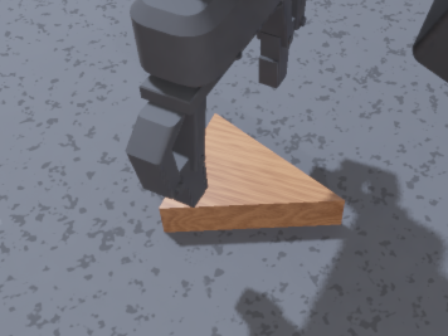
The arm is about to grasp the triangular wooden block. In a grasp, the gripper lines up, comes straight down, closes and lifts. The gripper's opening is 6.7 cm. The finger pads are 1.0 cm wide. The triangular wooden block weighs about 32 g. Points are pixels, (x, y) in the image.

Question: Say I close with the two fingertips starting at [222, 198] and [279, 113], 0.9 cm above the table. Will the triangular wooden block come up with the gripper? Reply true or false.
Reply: false
